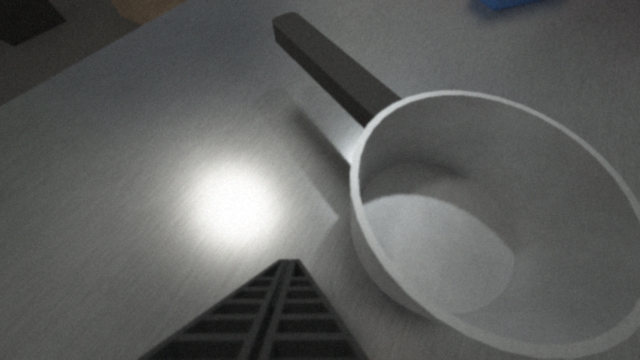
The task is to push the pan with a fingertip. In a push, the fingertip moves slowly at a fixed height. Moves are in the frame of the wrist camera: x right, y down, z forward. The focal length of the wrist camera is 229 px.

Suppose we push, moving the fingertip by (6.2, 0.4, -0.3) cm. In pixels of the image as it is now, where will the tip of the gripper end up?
(417, 278)

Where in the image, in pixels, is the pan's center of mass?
(436, 202)

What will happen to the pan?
It slides, and turns counterclockwise by about 20° (seen from above).
